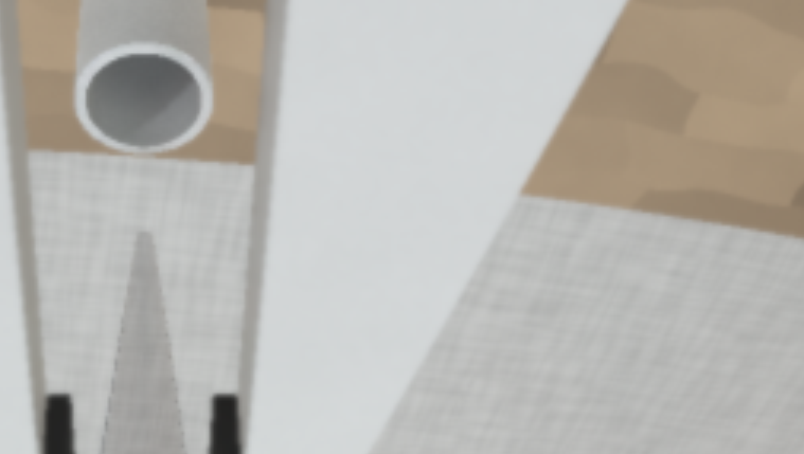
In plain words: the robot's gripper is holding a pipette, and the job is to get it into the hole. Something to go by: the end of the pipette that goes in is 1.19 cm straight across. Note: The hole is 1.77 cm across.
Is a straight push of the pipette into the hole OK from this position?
Yes. It's lined up and straight, so guide it straight in.

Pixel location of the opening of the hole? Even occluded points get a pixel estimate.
[143, 101]

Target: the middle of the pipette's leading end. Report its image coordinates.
[145, 238]

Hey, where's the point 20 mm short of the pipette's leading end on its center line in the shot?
[144, 344]

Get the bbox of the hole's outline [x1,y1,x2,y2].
[85, 53, 202, 146]

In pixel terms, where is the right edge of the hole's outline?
[202, 101]

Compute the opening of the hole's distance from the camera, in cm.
20.3 cm

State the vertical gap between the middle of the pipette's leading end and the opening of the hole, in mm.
32.3 mm

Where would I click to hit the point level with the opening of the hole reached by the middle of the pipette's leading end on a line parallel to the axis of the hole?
[144, 100]

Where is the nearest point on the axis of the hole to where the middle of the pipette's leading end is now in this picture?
[143, 239]

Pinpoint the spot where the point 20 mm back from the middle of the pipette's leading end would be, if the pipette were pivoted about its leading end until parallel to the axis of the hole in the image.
[145, 344]
